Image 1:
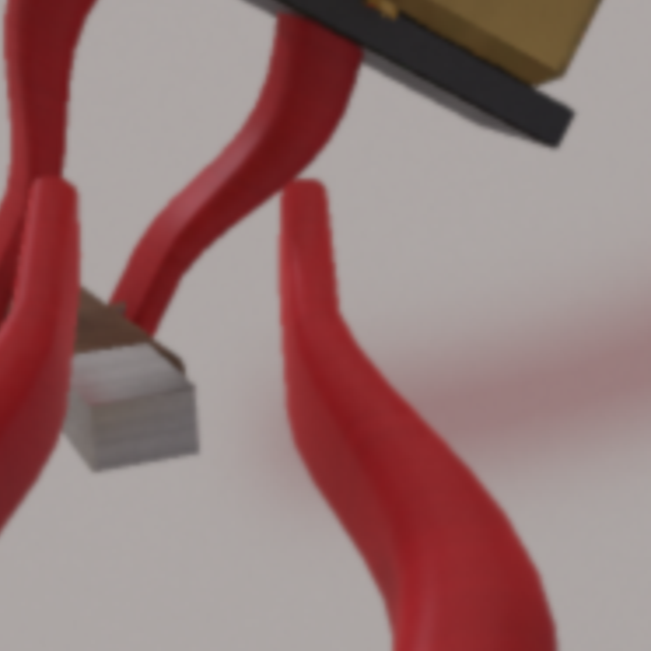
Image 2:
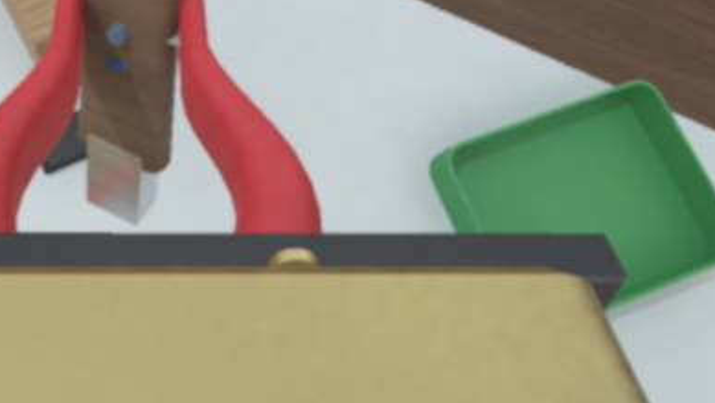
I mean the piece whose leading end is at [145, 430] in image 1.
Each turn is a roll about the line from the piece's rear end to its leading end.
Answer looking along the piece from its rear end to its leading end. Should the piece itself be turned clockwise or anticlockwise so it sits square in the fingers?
anticlockwise
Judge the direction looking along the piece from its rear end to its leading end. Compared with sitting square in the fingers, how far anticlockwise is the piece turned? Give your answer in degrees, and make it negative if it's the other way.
-30.5
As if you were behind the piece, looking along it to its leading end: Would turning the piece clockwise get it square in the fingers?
no
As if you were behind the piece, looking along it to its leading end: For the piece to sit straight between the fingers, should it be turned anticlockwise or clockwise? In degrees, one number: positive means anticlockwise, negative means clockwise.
+30.5
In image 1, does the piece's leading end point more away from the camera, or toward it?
toward
